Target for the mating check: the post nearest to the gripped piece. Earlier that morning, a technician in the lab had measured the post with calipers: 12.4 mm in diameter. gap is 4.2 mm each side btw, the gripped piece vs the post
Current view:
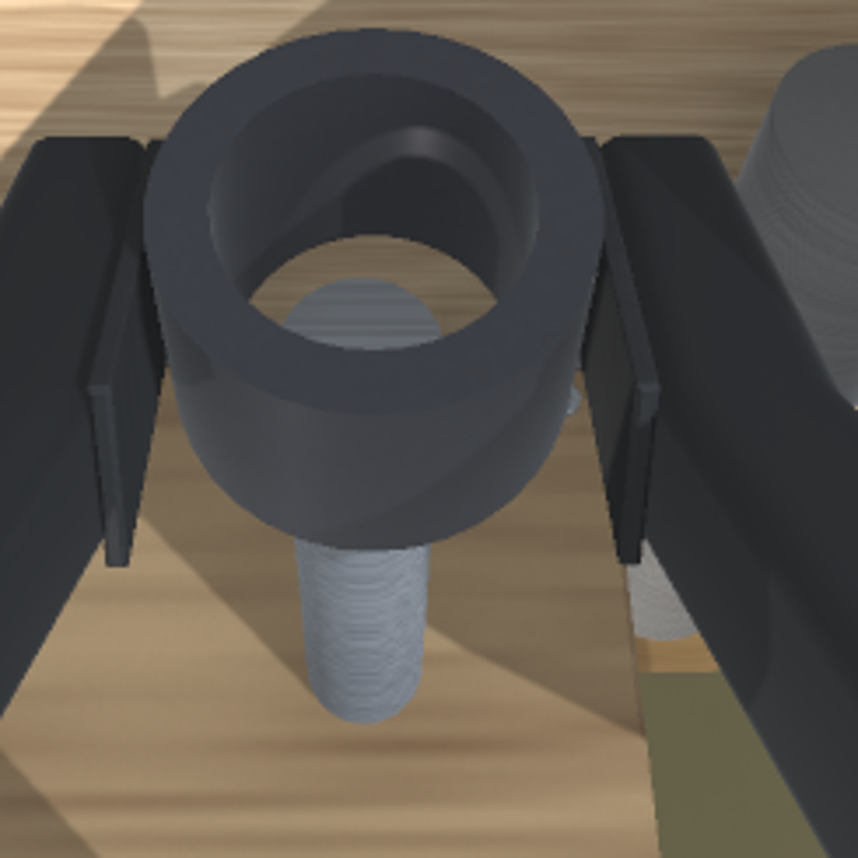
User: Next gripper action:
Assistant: It's lined up and straight, so push it straight on.
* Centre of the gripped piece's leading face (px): (373, 356)
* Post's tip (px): (360, 350)
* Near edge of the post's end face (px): (360, 428)
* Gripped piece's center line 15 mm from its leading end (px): (373, 245)
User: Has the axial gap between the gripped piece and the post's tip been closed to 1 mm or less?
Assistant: Yes
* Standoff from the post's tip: 0 mm
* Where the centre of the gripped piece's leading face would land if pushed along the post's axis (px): (373, 358)
